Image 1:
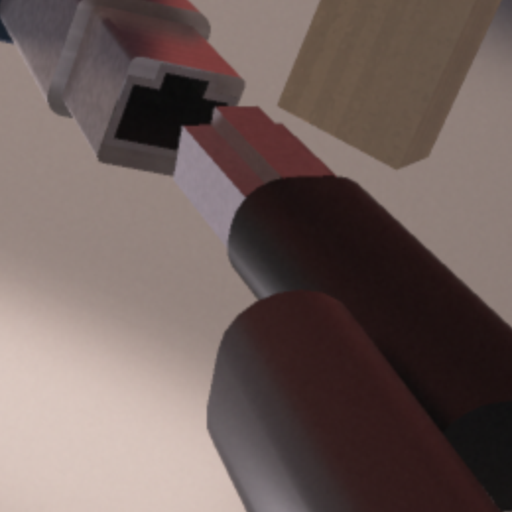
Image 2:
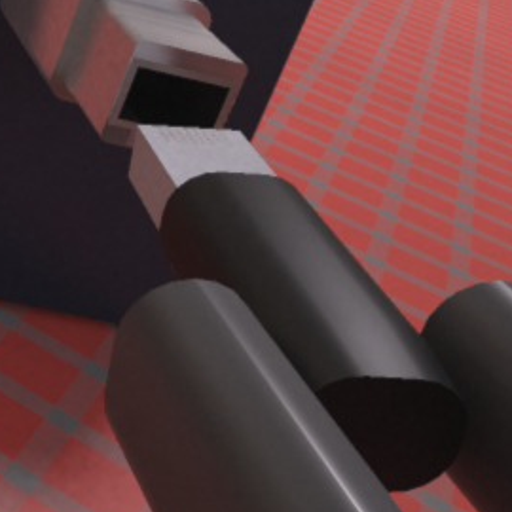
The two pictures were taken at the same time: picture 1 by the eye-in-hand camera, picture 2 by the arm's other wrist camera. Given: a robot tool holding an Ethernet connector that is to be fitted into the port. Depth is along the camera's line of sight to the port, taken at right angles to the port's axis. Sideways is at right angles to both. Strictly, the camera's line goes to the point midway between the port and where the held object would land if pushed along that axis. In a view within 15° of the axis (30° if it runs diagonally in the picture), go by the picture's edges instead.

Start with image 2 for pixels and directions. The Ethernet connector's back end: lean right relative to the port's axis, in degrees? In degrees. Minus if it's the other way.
-2
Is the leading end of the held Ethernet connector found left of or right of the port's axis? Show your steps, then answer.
Leading end at (182, 152), port at (173, 103)
Gap along the axis ≈ 10.0 mm
Pushed straight in, it lands at (151, 113)
Its miss has a component of 23.8 px left
Scale that way ≈ 8.28 px/mm
Offset = 23.8 / 8.28 = 2.9 mm
So: left
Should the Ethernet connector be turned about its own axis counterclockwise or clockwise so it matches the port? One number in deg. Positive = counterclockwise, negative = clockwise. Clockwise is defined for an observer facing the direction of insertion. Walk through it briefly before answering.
Across its leading end, its midline runs from (132, 149) to (233, 155)
Matched to the port, that would run from (134, 140) to (230, 164)
So it's rolled about 12° counterclockwise
So: -12
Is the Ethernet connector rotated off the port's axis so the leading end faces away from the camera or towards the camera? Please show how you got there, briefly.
If it were straight, the Ethernet connector would be seen about 35° from end-on
It's seen about 33° from end-on
Its back end leans 35 - 33 = 2° towards the camera, so its leading end points away from the camera
So: away
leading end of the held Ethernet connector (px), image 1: (226, 150)
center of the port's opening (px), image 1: (170, 120)
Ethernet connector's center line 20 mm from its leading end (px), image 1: (322, 255)
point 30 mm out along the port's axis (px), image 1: (282, 268)
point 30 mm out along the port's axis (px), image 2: (289, 238)
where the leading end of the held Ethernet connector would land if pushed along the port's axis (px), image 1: (193, 109)
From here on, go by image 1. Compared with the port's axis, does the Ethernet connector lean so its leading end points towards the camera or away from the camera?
towards
